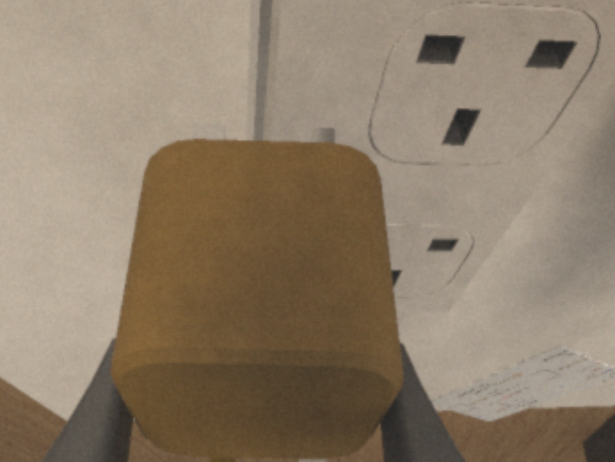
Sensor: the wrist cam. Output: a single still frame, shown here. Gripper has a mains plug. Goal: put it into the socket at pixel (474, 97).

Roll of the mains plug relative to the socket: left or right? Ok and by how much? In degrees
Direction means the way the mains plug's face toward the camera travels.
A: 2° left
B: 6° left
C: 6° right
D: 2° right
A
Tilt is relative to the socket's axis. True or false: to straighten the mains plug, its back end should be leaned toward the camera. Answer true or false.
false
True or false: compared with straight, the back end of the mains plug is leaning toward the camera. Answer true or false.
true
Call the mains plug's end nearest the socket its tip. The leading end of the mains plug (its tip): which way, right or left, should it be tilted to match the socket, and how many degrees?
Left, 2°
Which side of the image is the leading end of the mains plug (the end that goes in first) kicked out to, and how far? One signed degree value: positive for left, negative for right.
-2°
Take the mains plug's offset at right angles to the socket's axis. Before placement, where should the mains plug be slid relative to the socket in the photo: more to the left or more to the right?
It should be slid more to the right.
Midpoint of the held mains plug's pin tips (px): (263, 169)
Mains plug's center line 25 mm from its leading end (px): (260, 259)
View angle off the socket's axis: 42°
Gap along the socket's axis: 8 mm
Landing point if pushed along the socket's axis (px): (262, 145)
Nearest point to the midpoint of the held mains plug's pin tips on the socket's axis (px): (482, 122)
